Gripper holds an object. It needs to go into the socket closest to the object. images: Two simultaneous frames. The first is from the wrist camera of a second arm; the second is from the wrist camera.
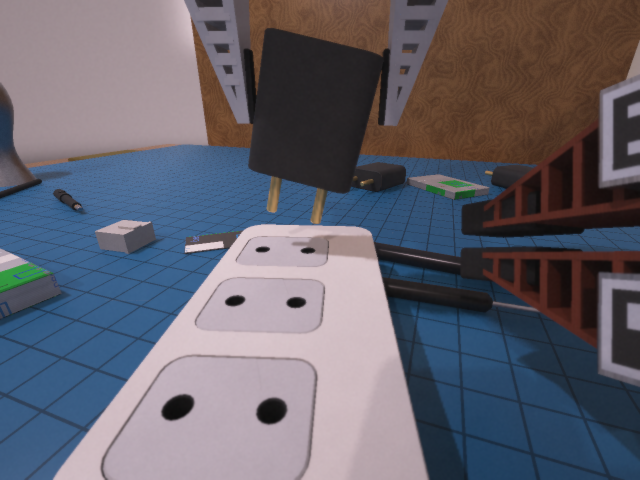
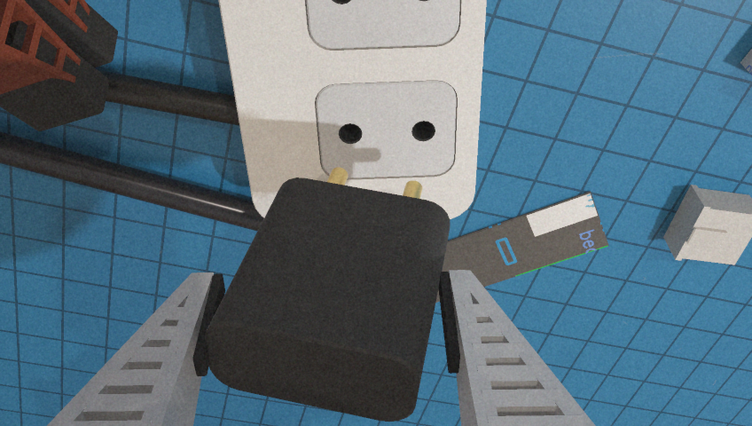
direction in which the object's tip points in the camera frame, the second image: [0.20, -0.61, 0.77]
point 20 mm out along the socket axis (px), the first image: (282, 203)
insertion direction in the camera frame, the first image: [-0.01, 0.91, 0.41]
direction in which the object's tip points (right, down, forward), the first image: [-0.22, 0.89, 0.39]
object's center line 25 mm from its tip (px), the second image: (354, 243)
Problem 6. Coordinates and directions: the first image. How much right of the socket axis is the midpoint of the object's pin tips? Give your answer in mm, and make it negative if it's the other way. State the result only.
3.9
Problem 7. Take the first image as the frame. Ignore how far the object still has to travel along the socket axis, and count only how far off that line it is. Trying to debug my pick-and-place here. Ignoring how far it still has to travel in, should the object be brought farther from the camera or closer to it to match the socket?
Closer
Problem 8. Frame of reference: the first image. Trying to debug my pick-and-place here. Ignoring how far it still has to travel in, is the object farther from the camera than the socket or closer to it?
Farther
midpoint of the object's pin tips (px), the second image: (376, 179)
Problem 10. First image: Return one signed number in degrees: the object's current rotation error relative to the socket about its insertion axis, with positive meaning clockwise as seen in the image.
6
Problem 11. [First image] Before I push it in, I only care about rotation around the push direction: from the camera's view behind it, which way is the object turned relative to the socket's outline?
Clockwise
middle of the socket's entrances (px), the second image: (386, 132)
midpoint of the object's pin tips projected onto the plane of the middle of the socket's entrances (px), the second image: (376, 152)
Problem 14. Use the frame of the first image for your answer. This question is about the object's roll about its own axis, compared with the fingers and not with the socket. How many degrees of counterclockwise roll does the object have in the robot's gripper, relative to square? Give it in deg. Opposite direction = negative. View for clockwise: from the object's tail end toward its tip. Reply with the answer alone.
-4
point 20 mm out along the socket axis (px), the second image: (389, 176)
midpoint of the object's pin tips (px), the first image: (293, 216)
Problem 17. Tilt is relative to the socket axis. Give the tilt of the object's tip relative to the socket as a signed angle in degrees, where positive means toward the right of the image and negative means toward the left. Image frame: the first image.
-12°
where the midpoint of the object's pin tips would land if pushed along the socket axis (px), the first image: (294, 244)
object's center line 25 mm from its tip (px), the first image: (304, 156)
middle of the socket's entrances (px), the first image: (285, 250)
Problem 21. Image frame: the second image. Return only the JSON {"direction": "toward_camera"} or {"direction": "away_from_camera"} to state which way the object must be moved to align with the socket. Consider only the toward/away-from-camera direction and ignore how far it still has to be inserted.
{"direction": "toward_camera"}
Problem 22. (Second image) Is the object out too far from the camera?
Yes
